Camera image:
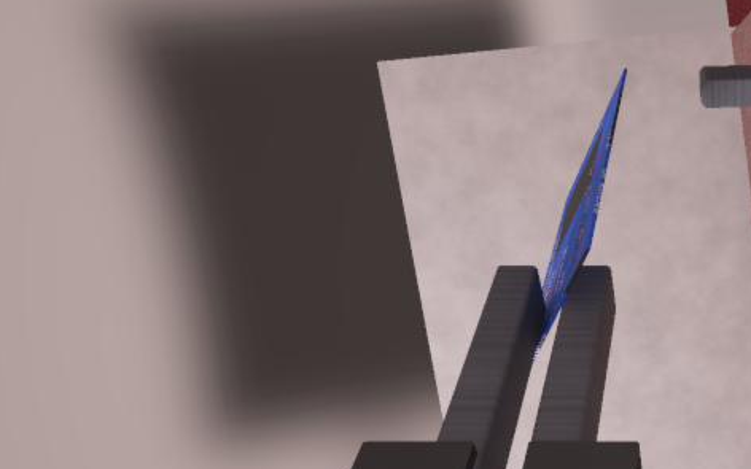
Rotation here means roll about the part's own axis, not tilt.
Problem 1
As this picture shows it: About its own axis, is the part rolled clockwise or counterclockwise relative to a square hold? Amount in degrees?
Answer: clockwise, 26°
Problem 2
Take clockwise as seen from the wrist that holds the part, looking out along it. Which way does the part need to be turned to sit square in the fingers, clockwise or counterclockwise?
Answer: counterclockwise
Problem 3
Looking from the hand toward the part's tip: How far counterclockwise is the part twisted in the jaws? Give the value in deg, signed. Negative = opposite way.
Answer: -26
